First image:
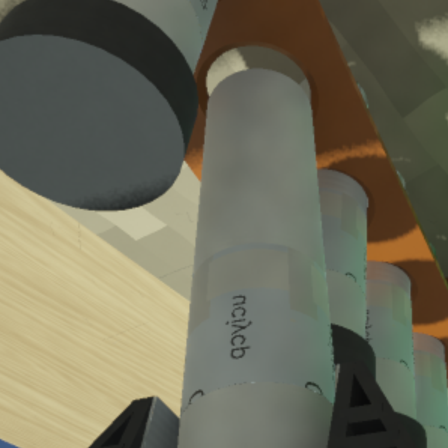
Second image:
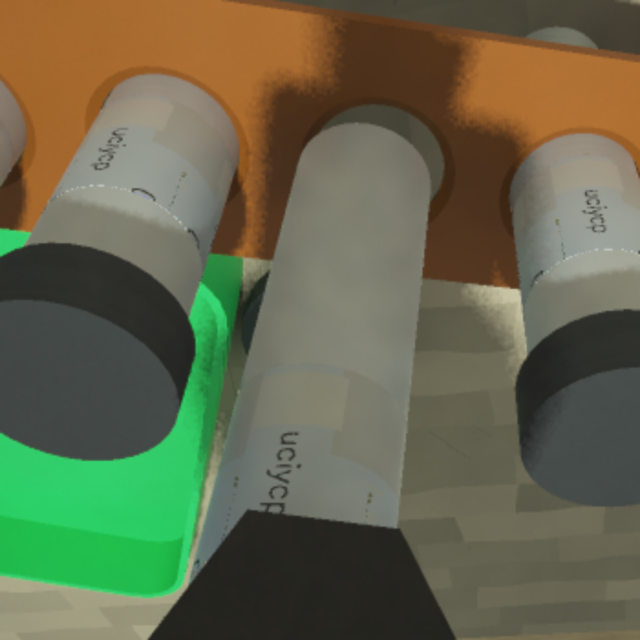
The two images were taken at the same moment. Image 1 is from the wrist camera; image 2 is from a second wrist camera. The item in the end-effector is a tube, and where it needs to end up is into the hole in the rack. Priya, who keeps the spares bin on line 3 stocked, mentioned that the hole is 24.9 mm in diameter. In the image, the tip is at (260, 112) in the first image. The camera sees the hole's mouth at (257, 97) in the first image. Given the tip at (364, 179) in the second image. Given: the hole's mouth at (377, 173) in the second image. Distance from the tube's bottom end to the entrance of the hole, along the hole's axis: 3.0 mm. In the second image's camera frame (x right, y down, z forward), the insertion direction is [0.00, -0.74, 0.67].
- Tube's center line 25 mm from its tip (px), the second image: (348, 273)
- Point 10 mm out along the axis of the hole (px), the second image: (374, 203)
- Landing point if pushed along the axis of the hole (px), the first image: (261, 104)
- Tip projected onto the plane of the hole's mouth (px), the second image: (365, 171)
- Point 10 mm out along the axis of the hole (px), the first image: (252, 122)
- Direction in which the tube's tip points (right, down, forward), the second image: [0.06, -0.80, 0.60]
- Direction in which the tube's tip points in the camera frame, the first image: [-0.11, -0.74, 0.66]
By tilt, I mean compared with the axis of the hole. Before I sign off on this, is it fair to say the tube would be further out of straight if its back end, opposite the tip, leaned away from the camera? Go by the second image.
Yes
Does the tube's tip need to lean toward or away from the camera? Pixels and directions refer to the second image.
It needs to lean away from the camera.
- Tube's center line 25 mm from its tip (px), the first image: (260, 180)
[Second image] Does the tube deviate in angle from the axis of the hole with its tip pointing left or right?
Right
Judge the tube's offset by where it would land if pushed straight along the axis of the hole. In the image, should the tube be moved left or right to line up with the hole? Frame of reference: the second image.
Right
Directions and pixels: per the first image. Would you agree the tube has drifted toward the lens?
No
